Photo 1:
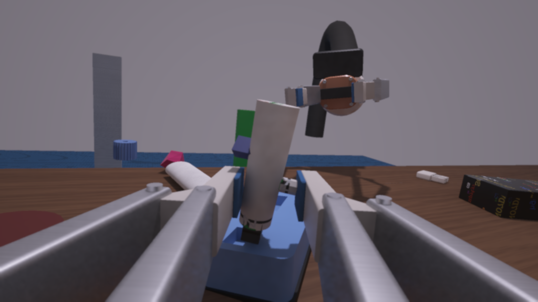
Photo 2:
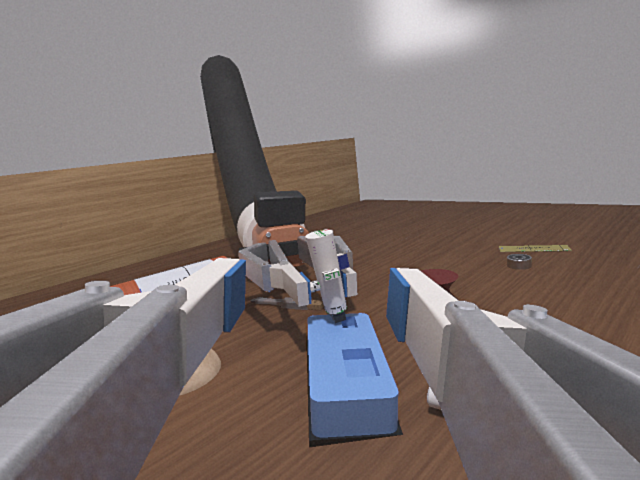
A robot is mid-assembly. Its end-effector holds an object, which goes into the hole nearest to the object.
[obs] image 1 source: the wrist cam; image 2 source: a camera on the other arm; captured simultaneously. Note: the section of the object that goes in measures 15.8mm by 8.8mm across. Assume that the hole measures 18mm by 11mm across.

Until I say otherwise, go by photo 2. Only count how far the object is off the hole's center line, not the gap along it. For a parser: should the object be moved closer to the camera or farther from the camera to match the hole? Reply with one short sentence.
It should be moved closer to the camera.

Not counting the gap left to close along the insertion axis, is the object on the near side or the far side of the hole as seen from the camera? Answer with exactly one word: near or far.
far

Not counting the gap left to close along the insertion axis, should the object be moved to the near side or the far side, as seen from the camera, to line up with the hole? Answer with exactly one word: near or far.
near

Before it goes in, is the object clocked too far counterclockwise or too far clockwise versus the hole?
counterclockwise

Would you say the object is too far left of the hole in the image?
Yes

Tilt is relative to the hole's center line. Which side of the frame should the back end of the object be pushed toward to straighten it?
Right

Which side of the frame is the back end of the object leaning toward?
Left

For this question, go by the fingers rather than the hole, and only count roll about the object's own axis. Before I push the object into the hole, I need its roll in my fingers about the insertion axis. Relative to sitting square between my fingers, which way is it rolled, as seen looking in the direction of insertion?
Clockwise
